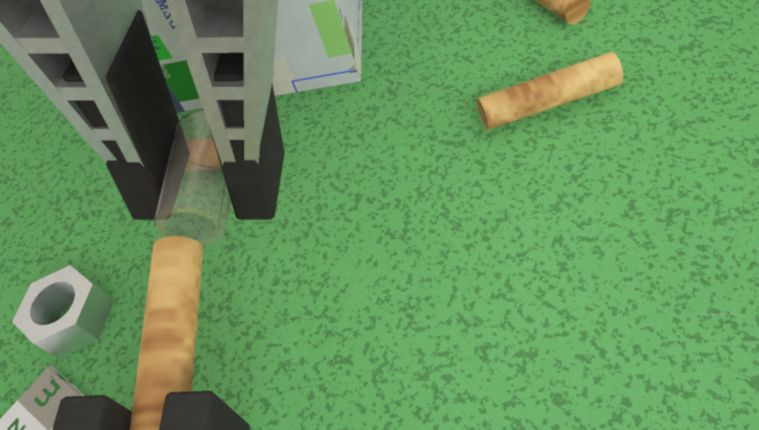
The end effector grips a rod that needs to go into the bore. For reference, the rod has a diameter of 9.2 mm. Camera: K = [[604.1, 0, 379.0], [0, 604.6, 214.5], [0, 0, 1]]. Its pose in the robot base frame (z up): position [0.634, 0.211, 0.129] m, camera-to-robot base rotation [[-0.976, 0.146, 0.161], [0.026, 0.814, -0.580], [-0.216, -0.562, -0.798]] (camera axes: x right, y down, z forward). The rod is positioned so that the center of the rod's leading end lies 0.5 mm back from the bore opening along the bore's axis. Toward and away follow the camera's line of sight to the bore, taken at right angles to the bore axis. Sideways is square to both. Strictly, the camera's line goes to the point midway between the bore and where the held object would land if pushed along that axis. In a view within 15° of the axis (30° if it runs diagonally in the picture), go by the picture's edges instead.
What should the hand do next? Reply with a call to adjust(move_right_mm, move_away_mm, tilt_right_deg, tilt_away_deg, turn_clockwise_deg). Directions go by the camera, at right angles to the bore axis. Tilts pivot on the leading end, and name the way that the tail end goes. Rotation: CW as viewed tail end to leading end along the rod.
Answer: adjust(1.4, -7.5, -5, -1, 0)
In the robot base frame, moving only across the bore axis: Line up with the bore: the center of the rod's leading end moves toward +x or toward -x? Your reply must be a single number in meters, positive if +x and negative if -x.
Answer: -0.005
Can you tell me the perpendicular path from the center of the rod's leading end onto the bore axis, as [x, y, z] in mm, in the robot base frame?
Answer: [-5.2, 0.3, 5.5]
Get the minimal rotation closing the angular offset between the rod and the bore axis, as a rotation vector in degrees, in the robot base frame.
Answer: [4, 0, -3]
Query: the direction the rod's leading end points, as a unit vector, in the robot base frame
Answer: [0.03, -1.00, 0.09]
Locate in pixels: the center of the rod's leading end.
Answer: [178, 247]
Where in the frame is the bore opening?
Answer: [190, 227]
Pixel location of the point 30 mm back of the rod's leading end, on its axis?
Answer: [162, 404]
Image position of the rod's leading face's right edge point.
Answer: [203, 249]
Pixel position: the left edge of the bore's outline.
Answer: [162, 222]
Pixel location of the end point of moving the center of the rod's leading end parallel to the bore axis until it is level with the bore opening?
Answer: [179, 245]
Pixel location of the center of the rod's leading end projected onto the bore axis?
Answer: [190, 229]
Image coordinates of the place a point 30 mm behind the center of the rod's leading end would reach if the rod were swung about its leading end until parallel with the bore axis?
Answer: [147, 402]
